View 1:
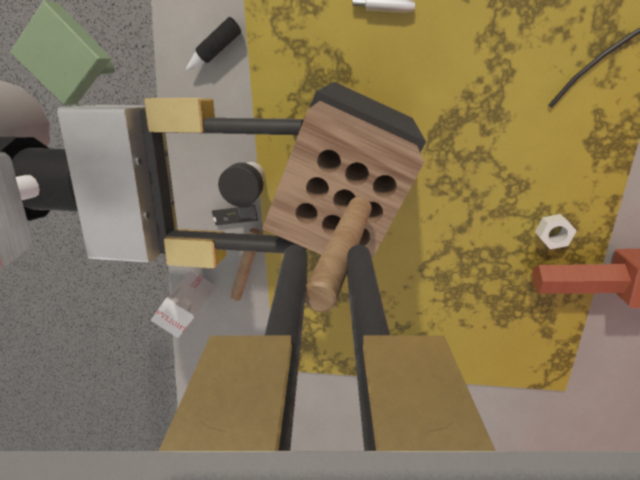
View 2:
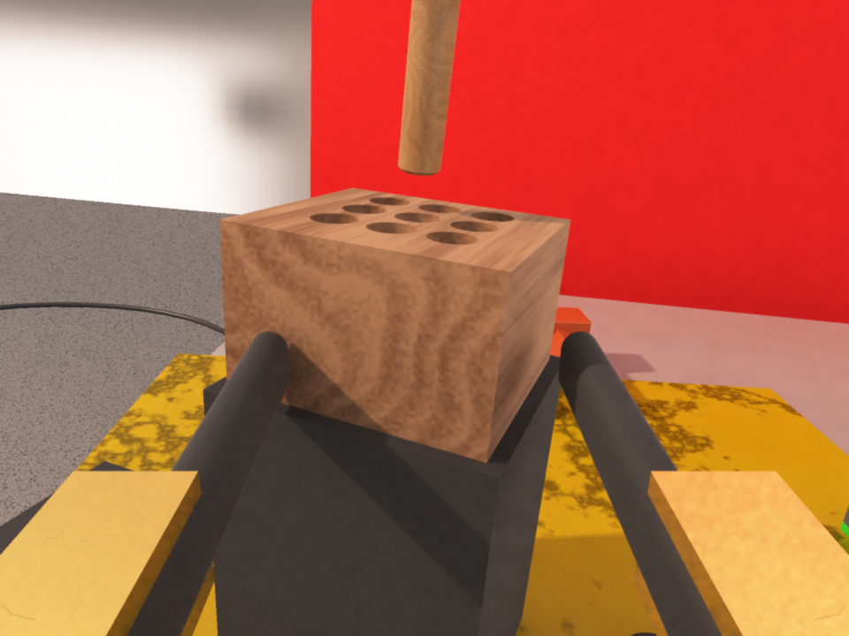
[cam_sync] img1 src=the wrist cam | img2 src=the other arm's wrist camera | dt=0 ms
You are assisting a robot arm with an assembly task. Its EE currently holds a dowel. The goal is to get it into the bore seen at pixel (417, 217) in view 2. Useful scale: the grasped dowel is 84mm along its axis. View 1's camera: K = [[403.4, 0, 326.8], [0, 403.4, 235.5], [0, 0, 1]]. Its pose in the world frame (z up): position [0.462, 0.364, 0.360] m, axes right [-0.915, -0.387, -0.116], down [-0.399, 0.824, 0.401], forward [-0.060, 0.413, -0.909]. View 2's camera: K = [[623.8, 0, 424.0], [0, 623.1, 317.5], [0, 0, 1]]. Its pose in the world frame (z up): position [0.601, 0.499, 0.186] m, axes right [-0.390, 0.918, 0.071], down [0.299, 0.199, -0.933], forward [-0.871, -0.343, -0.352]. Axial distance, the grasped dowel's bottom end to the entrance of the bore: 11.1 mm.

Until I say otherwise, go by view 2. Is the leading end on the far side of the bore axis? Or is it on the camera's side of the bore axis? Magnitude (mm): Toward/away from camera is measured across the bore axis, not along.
Far side, 8.9 mm

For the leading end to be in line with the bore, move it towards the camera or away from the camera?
Towards

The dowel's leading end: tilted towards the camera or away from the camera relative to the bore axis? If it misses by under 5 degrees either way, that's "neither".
Away

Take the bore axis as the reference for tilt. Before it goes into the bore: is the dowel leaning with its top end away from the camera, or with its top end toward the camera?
toward

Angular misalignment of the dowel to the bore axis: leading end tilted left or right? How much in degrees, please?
Left, 2 degrees
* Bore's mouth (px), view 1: x=344, y=200
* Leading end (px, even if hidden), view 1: x=360, y=207
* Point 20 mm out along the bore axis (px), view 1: x=341, y=213
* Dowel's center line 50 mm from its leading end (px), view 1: x=340, y=251
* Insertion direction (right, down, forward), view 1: [0.12, -0.40, 0.91]
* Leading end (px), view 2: x=419, y=170
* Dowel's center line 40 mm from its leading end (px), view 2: x=435, y=10
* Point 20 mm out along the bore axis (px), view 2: x=422, y=140
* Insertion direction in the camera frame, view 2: [-0.07, 0.93, 0.35]
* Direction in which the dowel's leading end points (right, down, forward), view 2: [-0.10, 0.88, 0.46]
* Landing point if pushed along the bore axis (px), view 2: x=416, y=210
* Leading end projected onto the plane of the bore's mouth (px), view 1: x=361, y=200

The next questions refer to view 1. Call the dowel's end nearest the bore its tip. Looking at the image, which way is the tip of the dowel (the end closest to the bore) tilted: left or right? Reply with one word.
right

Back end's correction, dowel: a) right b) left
a
